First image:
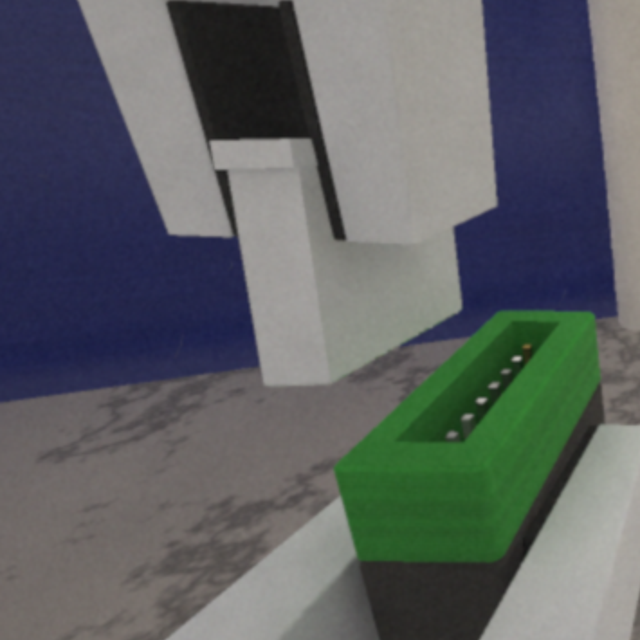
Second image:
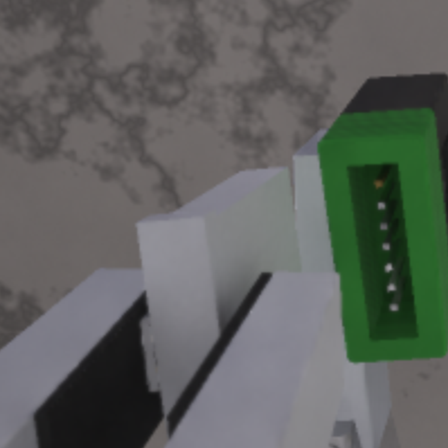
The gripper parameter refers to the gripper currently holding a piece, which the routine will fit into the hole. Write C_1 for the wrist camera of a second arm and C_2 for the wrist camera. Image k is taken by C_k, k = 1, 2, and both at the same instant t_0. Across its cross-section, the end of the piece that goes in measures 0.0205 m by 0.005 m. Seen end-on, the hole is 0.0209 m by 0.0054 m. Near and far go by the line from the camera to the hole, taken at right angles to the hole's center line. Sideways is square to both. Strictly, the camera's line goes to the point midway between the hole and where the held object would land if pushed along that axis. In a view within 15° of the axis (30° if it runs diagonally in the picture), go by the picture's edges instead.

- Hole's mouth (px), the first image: (492,371)
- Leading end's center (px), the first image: (381,342)
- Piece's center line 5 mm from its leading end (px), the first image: (374,291)
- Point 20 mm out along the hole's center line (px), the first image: (457,158)
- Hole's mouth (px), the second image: (383,254)
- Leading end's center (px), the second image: (278,263)
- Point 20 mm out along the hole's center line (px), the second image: (335,379)
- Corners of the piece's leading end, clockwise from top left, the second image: (242,170), (289,165), (314,354), (268,358)
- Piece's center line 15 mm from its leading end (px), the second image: (211,330)
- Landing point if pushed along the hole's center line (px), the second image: (285,252)
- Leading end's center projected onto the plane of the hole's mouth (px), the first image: (386,364)

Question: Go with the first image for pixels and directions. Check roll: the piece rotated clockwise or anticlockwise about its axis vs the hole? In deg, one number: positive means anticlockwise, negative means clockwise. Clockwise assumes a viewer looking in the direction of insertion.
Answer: 2

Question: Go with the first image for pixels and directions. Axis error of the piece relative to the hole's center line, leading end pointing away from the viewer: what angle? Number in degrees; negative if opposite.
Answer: -8

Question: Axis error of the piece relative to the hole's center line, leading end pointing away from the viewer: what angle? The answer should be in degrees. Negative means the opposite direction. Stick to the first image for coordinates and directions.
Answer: -8

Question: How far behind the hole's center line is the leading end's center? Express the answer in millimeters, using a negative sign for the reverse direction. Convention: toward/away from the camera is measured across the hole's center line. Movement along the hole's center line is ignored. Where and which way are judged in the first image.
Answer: 6.6

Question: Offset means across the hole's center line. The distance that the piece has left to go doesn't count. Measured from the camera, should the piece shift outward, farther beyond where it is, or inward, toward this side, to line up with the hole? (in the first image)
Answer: Inward

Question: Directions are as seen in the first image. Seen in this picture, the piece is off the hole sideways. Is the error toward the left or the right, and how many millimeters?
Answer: Toward the left, 8.3 mm

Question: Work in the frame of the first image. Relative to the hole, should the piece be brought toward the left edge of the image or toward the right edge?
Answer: It should be brought toward the right edge.

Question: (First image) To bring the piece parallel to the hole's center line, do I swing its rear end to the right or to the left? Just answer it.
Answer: Left

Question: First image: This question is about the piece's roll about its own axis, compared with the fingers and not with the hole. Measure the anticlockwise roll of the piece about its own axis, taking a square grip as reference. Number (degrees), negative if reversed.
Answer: 7
